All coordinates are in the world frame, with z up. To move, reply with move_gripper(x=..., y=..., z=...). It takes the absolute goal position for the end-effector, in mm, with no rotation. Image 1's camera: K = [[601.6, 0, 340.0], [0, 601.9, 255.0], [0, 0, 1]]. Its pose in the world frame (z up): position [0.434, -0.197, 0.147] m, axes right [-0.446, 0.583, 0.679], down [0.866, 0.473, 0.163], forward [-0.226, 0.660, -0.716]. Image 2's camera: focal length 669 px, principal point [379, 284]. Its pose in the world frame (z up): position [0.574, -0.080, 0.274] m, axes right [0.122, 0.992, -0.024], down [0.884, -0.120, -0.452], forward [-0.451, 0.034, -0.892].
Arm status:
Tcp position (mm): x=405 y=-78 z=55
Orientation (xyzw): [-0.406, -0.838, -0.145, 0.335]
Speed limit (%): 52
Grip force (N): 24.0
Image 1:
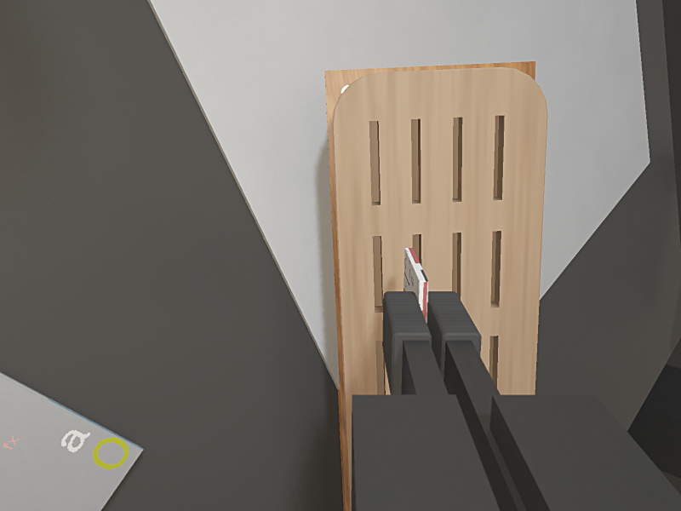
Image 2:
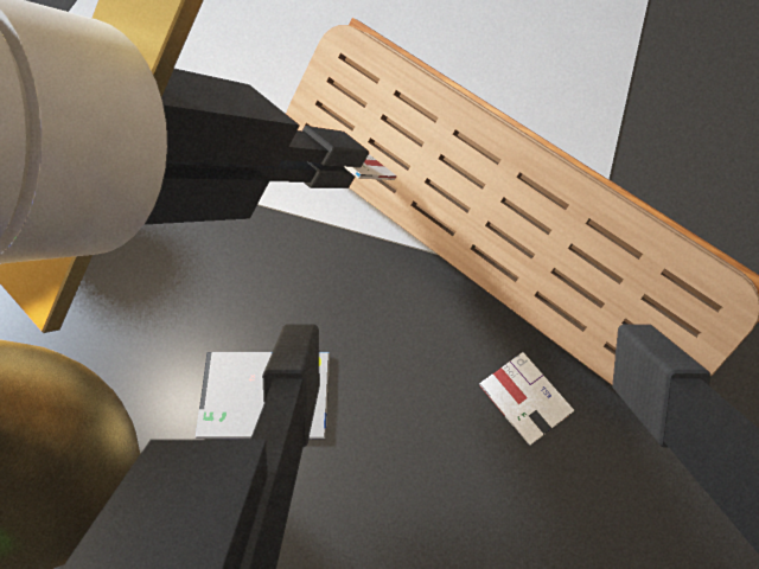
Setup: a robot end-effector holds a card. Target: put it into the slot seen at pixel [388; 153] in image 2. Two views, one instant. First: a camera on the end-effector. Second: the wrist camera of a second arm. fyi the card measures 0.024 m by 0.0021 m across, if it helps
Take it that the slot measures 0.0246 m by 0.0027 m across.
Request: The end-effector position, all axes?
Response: x=405 y=-78 z=55
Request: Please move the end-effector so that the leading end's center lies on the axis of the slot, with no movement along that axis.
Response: move_gripper(x=402, y=-77, z=58)
